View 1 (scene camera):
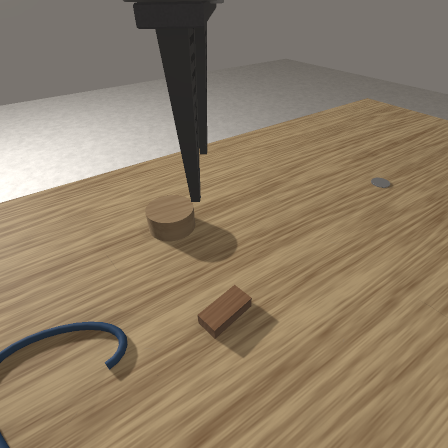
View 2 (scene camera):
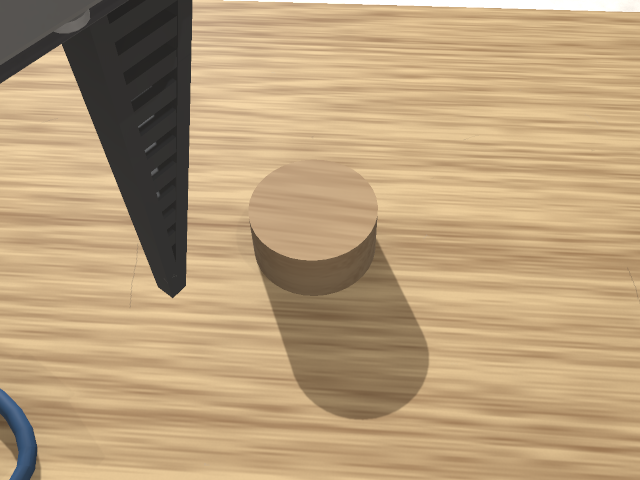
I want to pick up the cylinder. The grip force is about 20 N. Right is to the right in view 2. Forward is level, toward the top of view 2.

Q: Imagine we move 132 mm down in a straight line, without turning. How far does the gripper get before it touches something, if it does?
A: All the way
